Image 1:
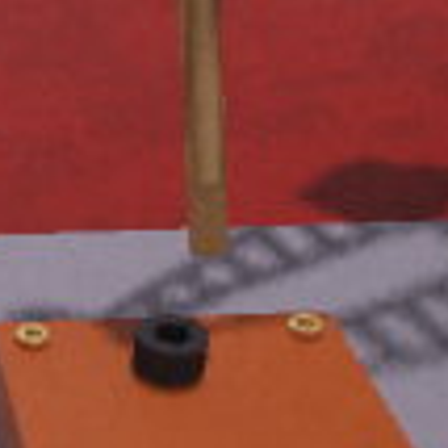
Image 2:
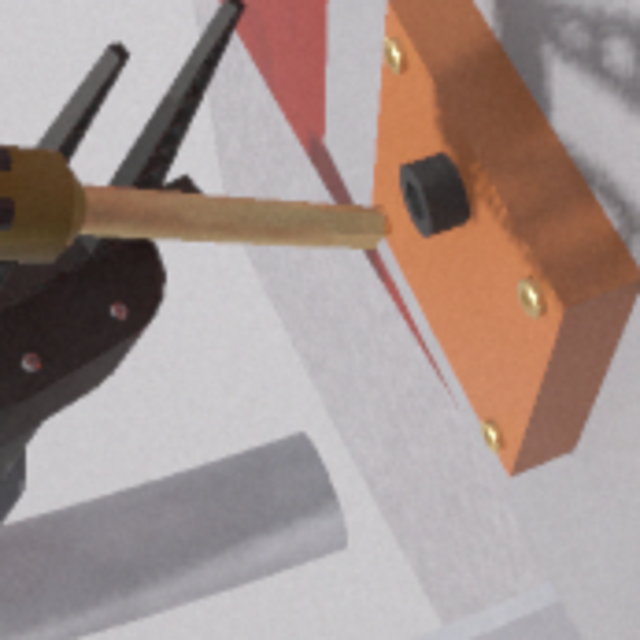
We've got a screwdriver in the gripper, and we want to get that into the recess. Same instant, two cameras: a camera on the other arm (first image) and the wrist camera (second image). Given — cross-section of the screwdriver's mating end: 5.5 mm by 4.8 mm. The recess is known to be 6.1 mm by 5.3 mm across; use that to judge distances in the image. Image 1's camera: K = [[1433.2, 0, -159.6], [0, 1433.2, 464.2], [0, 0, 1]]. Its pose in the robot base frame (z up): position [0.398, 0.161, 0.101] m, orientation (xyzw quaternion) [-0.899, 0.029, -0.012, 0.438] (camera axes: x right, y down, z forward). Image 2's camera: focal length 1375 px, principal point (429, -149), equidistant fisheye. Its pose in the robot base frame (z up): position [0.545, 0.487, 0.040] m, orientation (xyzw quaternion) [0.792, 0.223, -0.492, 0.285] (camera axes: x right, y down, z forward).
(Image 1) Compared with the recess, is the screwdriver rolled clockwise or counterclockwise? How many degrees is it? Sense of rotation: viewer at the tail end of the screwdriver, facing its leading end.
Can't tell exactly from this view: probably between 37° clockwise and 10° counterclockwise. I'd look again from closer, or from another side.

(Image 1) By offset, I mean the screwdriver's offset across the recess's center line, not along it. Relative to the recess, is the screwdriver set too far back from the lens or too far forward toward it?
Too far back from the lens, 8.6 mm.

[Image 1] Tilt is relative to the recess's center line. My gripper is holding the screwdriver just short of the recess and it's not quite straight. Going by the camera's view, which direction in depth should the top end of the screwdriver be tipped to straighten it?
Toward the camera

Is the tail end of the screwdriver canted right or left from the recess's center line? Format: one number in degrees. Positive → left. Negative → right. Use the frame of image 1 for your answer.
+12

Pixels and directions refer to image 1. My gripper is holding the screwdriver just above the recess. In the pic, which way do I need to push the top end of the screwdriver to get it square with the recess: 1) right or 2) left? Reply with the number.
1
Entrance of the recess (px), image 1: (172, 333)
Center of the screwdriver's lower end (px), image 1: (209, 254)
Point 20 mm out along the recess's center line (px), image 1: (193, 208)
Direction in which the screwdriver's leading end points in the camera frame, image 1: [0.08, 0.99, 0.13]
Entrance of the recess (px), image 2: (414, 201)
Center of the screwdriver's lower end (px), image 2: (374, 227)
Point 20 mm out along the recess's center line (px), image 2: (275, 247)
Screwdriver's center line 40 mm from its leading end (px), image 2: (90, 209)
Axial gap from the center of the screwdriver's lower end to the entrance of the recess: 8.7 mm
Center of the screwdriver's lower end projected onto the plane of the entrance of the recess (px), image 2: (436, 206)
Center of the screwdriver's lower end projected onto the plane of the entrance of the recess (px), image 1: (200, 306)
